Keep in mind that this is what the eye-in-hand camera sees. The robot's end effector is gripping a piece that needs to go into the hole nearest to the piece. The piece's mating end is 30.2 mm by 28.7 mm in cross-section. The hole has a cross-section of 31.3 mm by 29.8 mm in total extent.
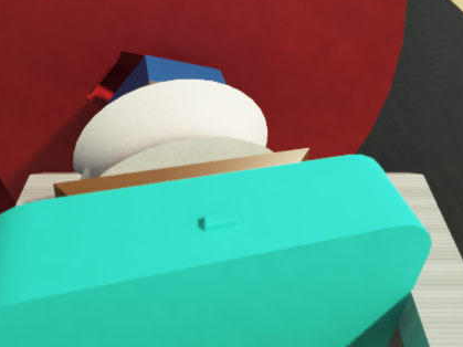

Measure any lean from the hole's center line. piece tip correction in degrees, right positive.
11.8
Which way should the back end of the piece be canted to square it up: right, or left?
It should be canted left.
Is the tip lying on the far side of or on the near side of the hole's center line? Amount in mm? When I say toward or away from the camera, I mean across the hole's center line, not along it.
near side, 6.0 mm
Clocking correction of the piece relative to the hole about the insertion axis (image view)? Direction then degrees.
CCW 5.8 deg
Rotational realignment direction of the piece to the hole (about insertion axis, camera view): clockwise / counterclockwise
counterclockwise
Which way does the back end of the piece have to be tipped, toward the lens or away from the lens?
Away from the lens
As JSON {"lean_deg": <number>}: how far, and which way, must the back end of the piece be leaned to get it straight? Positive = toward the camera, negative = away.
{"lean_deg": -14.1}
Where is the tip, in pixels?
x=165, y=102
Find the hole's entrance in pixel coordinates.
x=152, y=96
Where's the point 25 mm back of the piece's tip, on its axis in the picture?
x=181, y=183
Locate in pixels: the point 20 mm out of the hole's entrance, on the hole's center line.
x=140, y=164
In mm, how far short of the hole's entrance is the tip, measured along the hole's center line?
6.3 mm
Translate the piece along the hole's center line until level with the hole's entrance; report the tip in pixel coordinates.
x=168, y=83
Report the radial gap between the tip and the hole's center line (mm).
6.9 mm
